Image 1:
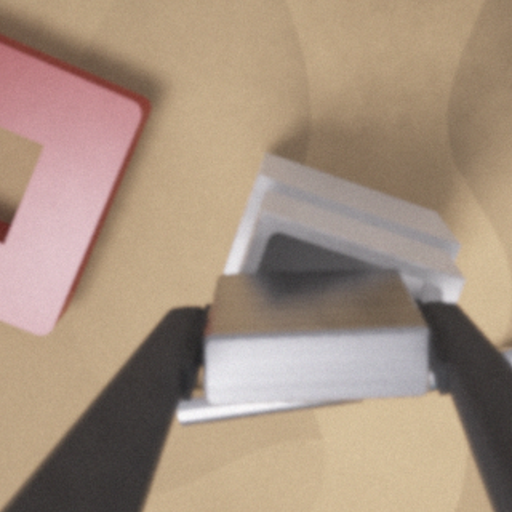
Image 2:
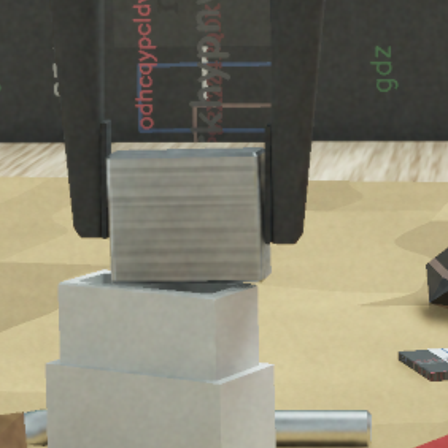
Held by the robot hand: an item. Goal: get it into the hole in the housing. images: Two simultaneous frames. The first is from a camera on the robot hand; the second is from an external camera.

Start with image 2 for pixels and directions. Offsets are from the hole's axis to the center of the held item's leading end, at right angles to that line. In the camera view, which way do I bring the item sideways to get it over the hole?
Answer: To the left
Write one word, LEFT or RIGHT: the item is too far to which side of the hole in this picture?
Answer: RIGHT
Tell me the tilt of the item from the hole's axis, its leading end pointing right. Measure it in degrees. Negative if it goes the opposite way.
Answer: 1.4
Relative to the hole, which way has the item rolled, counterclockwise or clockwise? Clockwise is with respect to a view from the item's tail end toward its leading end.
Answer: counterclockwise
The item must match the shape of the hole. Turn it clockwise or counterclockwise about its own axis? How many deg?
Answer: clockwise, 20.8°
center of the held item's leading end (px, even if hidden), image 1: (309, 298)
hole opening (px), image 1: (349, 288)
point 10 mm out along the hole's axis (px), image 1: (353, 312)
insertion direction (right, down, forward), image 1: [-0.03, -0.15, 0.99]
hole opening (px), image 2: (157, 283)
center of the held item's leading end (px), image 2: (191, 279)
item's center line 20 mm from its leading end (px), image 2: (186, 173)
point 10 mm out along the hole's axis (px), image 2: (155, 230)
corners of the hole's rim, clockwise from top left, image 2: (75, 281), (106, 272), (239, 284), (210, 294)
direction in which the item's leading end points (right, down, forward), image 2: [0.05, 1.00, 0.08]
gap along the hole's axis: 1 mm
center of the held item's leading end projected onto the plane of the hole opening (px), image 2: (191, 282)
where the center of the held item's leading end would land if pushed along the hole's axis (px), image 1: (309, 297)
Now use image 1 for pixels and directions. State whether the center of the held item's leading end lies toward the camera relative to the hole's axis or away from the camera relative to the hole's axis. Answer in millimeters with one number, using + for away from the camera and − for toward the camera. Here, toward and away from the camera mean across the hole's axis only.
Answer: 1
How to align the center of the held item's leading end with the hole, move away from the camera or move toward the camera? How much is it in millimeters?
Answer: toward, 1 mm
